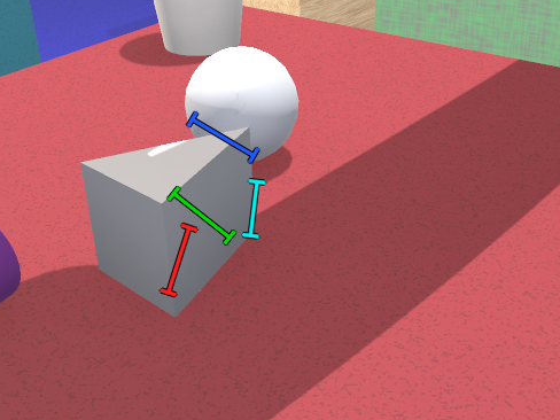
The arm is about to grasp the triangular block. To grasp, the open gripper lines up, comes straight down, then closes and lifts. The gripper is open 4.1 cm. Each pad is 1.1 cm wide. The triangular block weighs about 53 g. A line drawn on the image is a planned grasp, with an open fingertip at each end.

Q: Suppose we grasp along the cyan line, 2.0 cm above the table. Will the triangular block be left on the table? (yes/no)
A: no
